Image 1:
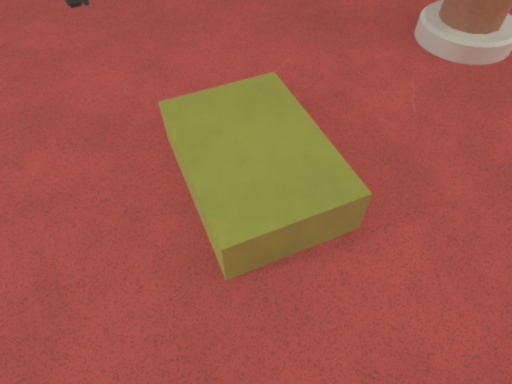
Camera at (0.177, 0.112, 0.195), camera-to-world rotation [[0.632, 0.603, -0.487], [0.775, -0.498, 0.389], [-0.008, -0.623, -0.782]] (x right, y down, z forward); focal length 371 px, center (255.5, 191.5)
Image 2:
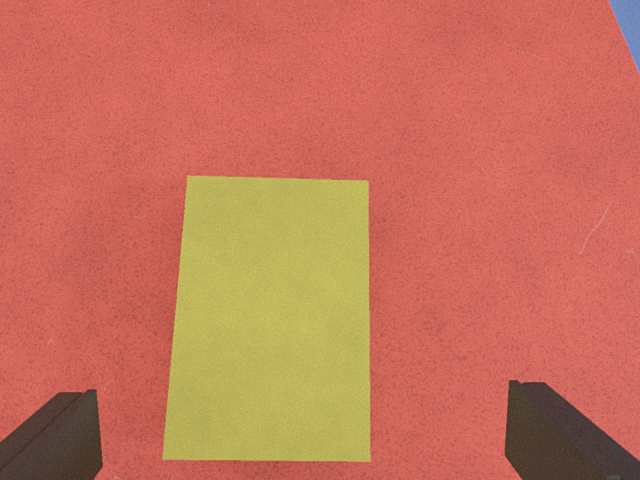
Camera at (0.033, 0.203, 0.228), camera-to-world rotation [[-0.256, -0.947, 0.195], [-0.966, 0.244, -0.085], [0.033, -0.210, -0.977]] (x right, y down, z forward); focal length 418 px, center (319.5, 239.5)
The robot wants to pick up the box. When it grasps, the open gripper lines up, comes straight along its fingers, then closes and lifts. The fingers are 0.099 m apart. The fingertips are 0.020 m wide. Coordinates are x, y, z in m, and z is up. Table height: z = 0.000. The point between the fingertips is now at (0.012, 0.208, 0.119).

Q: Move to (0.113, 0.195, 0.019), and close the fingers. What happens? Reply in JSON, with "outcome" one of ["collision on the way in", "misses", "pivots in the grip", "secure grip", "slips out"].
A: {"outcome": "secure grip"}

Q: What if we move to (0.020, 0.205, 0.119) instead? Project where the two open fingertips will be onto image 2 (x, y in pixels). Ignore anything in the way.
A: (107, 389) and (505, 380)

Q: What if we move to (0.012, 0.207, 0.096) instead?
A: (142, 408) and (475, 401)

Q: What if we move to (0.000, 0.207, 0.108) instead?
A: (131, 461) and (506, 451)

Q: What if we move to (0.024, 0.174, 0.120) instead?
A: (229, 339) and (617, 332)
